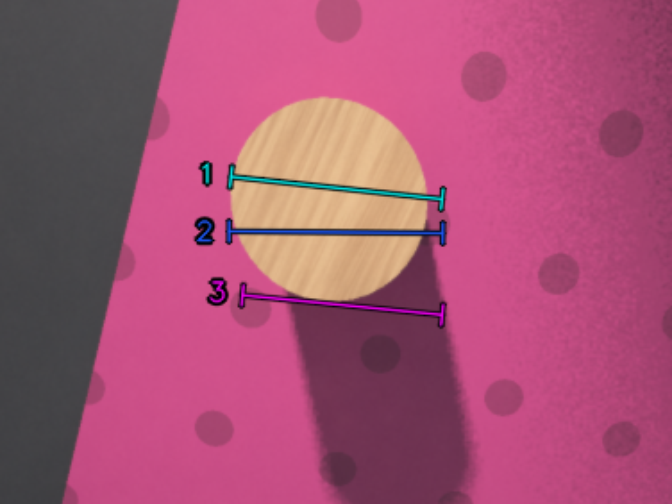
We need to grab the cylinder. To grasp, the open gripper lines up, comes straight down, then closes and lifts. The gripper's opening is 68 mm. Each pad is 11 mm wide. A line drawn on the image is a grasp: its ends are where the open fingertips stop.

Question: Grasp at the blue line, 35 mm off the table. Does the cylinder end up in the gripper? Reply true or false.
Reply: true
